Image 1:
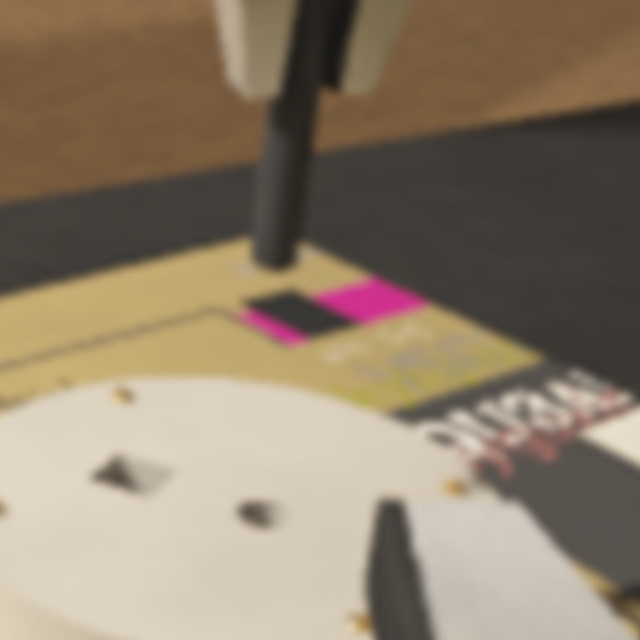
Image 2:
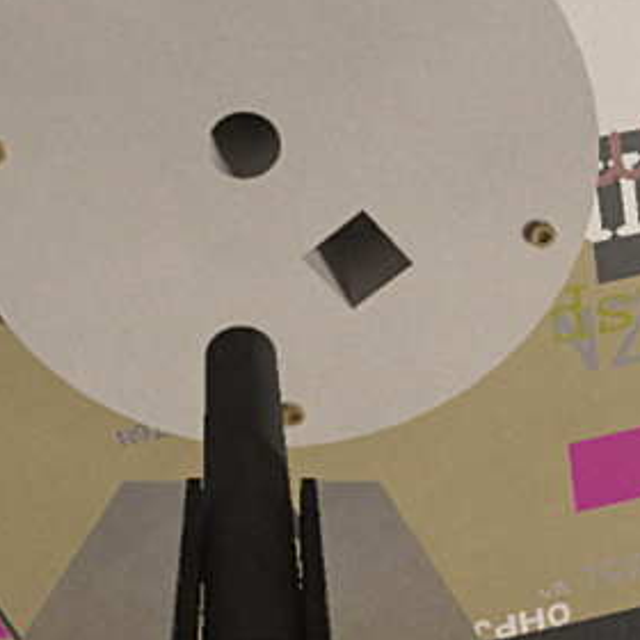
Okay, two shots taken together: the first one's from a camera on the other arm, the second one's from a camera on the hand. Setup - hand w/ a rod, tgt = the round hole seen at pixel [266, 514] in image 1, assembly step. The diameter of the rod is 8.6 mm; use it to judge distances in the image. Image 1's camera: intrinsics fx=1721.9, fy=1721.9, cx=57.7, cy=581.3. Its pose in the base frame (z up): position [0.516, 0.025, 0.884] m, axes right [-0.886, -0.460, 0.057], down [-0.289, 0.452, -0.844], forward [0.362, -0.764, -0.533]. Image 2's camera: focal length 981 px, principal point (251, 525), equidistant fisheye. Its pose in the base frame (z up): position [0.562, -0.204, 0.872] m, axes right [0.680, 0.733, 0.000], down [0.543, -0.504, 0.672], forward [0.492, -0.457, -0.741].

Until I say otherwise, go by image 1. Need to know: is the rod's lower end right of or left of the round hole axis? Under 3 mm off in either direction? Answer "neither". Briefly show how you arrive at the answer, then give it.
Tip at (273, 263), round hole at (266, 514)
Gap along the axis ≈ 44.9 mm
Pushed straight in, it lands at (244, 487)
Its miss has a component of 25.8 px left
Scale that way ≈ 5.4 px/mm
Offset = 25.8 / 5.4 = 4.8 mm
Answer: left

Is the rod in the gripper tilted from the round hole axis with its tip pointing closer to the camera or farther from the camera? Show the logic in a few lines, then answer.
If it were straight, the rod would be seen about 69° from end-on
It's seen about 66° from end-on
Its rear end leans 69 - 66 = 3° closer to the camera, so its tip points farther from the camera
Answer: farther

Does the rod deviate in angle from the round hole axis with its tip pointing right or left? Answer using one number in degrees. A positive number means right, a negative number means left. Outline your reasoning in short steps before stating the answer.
Tip at (273, 263)
30 mm back along its center line: (294, 95)
If it were straight, that would be at (296, 92)
The difference has a component of 1.1 px left
At about 6.09 px/mm, that's 1.1 / 6.09 = 0.2 mm
Its rear end leans asin(0.2 / 30) = 0° that way
Answer: 0

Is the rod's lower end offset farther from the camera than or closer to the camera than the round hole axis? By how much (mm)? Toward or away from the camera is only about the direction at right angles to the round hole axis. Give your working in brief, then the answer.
Image 1: tip at (273, 263), round hole at (266, 514)
Image 2: tip at (240, 354), round hole at (244, 145)
Let g be the gap along the axis, d the offset away from image 1's camera, and s the offset to the right in image 1
s ≈ -4.8 mm
In image 1 it looks 43.5 mm out along the axis: 0.87 g + 0.49 d = 43.5
In image 2 it looks 24.9 mm out along the axis: 0.34 g + 0.83 d - 0.44 s = 24.9
Solving: g = 44.9 mm, d = 9.1 mm
Answer: farther, 9.1 mm
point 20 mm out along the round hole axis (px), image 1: (280, 417)
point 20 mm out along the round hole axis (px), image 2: (243, 195)
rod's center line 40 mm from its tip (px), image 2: (251, 583)
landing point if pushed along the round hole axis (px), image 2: (243, 205)

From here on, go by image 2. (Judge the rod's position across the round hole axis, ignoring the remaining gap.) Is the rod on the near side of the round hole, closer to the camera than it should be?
No

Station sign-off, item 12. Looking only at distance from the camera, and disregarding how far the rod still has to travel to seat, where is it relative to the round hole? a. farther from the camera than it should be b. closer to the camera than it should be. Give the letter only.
a
